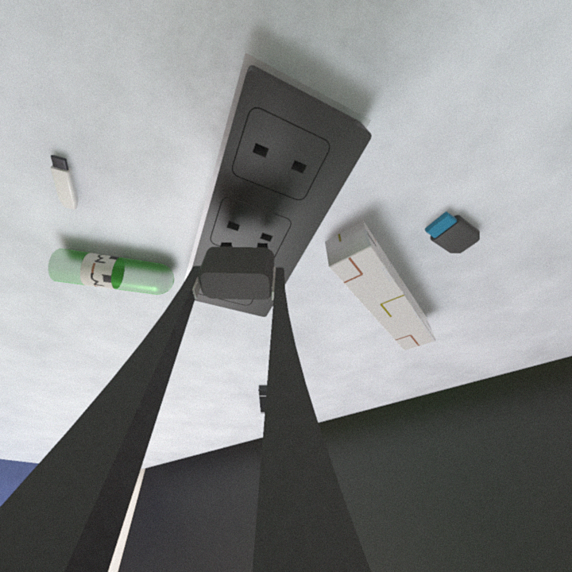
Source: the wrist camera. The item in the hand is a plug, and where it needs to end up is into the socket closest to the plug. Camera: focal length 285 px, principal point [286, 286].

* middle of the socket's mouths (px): [250, 231]
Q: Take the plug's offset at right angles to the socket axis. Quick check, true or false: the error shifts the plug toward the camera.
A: False
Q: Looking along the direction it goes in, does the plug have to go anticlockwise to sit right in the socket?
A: No
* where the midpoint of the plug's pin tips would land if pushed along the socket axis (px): [245, 235]
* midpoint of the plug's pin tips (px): [244, 244]
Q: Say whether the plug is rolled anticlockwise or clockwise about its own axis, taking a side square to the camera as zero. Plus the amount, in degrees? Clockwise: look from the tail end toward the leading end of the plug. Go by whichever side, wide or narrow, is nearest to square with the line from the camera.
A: anticlockwise, 15 deg
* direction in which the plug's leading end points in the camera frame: [0.02, -0.67, 0.75]
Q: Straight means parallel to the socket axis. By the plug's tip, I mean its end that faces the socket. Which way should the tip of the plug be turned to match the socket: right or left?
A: Left
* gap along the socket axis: 10.1 mm
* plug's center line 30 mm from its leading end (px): [238, 276]
